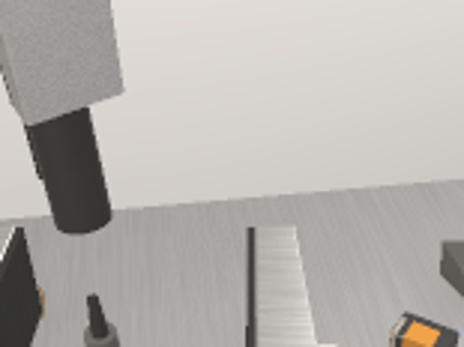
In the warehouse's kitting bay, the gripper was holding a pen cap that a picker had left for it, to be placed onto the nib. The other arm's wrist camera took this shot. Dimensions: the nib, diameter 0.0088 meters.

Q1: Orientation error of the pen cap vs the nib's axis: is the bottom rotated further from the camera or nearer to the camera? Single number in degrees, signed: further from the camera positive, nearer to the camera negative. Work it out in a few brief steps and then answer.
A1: If it were straight, the pen cap would be seen about 55° from end-on
It's seen about 62° from end-on
Its tail end leans 62 - 55 = 7° further from the camera, so its bottom points nearer to the camera
Final answer: -7
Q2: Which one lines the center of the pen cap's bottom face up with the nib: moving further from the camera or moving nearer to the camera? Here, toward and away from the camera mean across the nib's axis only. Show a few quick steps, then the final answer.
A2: Bottom at (84, 220), nib at (92, 297)
Gap along the axis ≈ 15.6 mm
Pushed straight on, it lands at (95, 274)
Its miss has a component of 22.3 px further from the camera
Scale that way ≈ 2.79 px/mm
Offset = 22.3 / 2.79 = 8.0 mm
Final answer: nearer
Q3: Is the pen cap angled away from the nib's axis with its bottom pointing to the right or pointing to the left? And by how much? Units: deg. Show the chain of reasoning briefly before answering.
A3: Bottom at (84, 220)
20 mm back along its center line: (63, 135)
If it were straight, that would be at (67, 140)
The difference has a component of 3.6 px to the left
At about 5.02 px/mm, that's 3.6 / 5.02 = 0.7 mm
Its tail end leans asin(0.7 / 20) = 2° that way, so its bottom points to the right
Final answer: 2° right
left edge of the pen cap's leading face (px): (55, 226)
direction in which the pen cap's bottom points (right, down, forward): [0.08, 0.80, 0.59]
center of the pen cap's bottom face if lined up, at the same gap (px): (80, 243)
